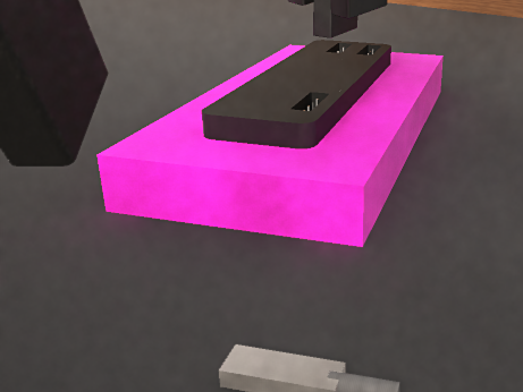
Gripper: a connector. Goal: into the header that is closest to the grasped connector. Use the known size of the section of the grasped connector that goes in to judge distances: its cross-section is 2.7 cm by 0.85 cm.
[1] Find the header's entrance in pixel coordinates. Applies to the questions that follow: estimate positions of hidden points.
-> (310, 101)

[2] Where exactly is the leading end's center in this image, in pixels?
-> (335, 31)

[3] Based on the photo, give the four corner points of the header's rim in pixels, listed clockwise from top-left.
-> (289, 109), (310, 91), (329, 93), (310, 111)

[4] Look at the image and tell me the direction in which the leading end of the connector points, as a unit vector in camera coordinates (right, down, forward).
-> [-0.06, 0.91, 0.41]

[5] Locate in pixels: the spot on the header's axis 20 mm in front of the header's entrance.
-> (310, 55)

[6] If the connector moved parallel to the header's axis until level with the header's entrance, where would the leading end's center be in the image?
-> (335, 98)

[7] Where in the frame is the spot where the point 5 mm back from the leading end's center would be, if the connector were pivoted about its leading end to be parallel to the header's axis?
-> (335, 19)

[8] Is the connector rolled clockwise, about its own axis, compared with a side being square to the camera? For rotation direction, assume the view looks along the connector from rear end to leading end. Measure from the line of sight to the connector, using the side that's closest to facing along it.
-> Yes

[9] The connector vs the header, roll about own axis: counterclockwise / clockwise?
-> Clockwise

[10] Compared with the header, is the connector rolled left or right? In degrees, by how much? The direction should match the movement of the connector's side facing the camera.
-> Left, 9 deg

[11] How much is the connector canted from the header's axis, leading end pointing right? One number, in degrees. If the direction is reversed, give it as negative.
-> -2

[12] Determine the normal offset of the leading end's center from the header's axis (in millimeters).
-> 12 mm
